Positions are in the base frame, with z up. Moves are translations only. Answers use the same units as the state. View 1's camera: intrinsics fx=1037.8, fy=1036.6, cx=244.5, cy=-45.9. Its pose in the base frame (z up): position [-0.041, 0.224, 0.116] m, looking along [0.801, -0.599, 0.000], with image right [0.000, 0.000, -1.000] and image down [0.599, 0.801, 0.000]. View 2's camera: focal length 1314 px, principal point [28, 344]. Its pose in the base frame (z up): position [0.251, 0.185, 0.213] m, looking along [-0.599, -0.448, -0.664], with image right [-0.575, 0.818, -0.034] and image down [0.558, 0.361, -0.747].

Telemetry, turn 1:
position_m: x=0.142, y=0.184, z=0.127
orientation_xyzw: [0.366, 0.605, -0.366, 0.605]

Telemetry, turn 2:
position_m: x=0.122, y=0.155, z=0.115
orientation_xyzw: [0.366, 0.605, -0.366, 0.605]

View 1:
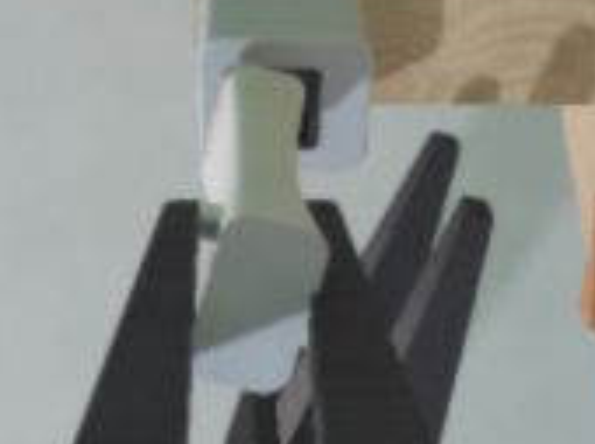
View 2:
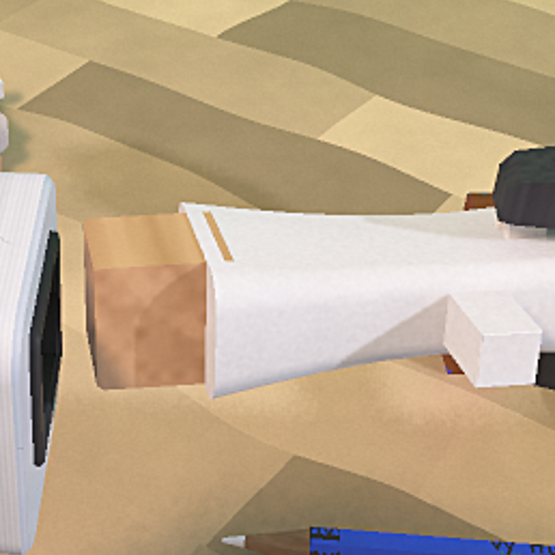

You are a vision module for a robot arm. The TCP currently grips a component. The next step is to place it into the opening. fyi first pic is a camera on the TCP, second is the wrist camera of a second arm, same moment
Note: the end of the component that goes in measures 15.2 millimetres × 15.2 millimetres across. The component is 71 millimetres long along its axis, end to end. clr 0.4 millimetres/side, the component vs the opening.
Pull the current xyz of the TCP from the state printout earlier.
x=0.122, y=0.155, z=0.115
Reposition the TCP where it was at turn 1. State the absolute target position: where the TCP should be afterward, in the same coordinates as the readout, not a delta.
x=0.142, y=0.184, z=0.127
